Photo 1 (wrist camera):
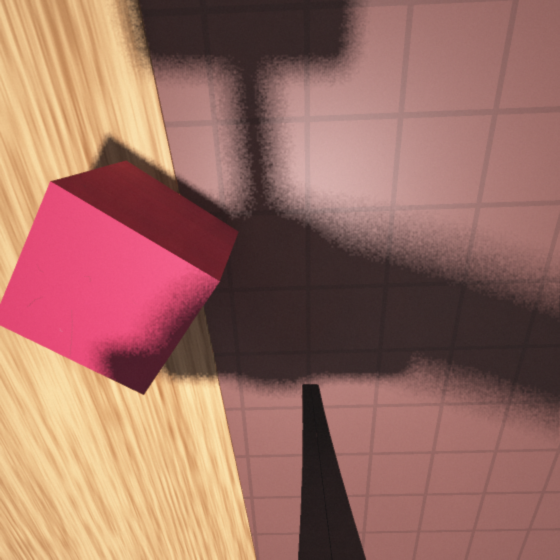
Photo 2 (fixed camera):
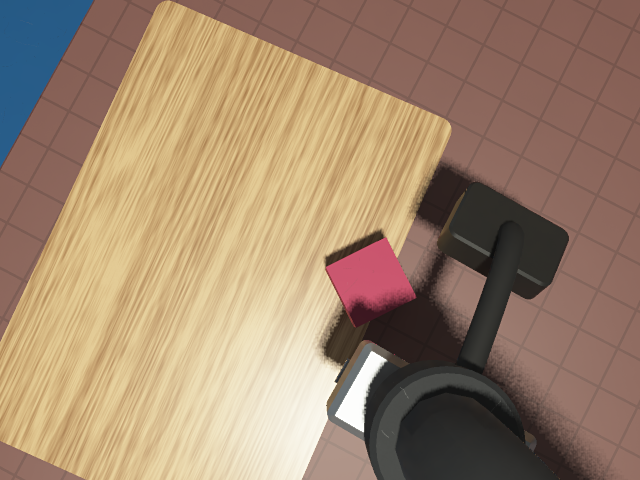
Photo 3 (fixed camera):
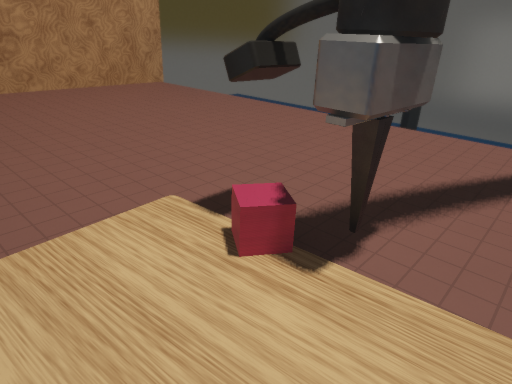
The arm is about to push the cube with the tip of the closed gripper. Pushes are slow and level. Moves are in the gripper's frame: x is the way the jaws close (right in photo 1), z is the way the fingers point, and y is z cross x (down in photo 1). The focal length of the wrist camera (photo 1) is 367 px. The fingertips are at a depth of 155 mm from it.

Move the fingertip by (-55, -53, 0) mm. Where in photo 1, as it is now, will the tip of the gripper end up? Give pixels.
(164, 271)

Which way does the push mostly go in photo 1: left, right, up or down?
left

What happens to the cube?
It slides along with almost no turn.
